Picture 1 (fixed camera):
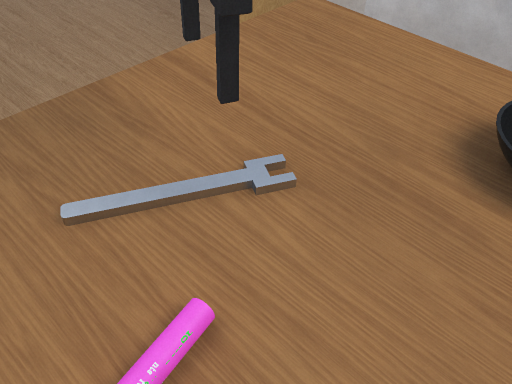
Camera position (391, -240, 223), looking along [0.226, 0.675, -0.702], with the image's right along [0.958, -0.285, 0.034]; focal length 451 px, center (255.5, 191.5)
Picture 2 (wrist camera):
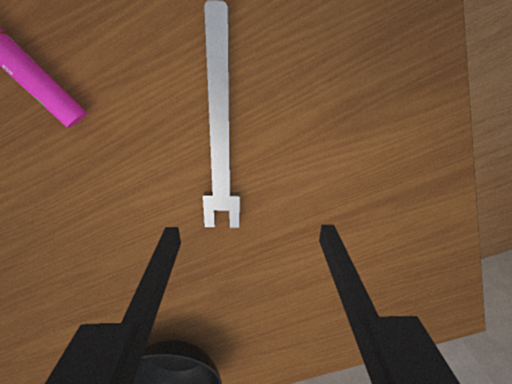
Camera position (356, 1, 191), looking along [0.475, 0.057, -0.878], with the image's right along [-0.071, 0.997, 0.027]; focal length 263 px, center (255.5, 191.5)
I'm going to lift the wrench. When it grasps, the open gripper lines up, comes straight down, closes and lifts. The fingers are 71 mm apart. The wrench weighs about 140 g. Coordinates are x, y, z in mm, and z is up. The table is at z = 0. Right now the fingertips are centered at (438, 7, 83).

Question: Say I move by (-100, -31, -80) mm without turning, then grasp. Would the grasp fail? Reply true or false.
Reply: false

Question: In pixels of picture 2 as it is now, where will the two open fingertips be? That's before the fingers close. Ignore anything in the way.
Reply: (146, 11) and (267, 11)

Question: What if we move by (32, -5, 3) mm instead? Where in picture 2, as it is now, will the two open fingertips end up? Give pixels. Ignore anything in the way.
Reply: (173, 283) and (301, 280)

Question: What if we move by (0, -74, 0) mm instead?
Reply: (27, 227) and (173, 225)

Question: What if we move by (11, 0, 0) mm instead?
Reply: (181, 250) and (315, 248)

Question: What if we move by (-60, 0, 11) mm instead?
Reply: (162, 119) and (357, 118)

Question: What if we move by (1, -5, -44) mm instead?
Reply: (188, 192) and (296, 191)

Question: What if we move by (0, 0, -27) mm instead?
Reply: (190, 205) and (308, 204)

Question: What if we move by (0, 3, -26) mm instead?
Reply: (194, 206) and (313, 204)

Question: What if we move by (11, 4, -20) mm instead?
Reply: (196, 228) and (314, 226)
